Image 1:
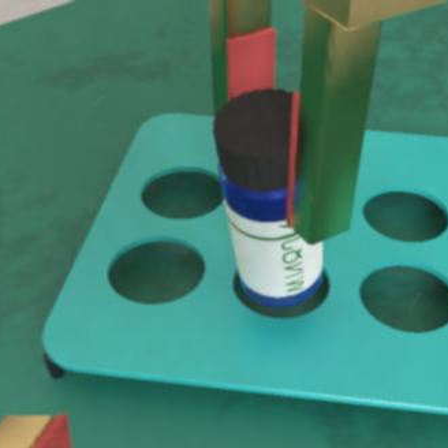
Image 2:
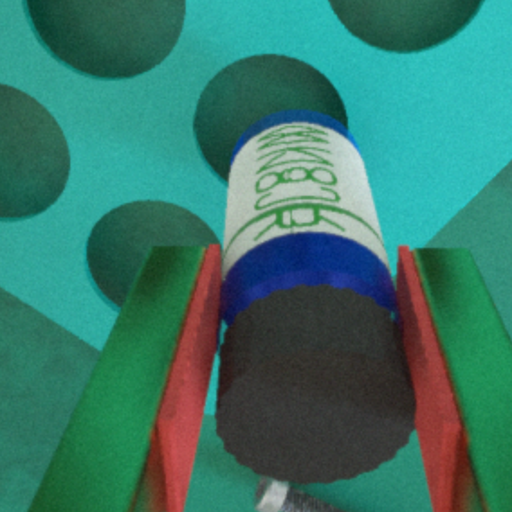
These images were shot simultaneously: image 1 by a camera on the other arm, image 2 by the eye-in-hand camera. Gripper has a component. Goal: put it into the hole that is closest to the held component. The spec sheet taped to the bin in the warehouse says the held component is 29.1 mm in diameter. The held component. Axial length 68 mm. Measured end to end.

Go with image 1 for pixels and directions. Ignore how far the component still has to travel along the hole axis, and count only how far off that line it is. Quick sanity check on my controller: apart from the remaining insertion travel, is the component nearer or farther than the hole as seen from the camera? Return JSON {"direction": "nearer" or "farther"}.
{"direction": "nearer"}

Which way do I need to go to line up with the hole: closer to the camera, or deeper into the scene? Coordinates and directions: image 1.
Deeper into the scene.

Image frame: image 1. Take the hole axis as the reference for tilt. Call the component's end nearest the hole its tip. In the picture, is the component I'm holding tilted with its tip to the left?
No

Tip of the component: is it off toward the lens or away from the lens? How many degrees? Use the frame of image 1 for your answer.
Away from the lens, 8°

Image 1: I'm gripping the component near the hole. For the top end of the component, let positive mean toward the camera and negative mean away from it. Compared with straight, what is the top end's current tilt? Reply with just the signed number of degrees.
8

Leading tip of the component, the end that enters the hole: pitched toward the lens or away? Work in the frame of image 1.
Away
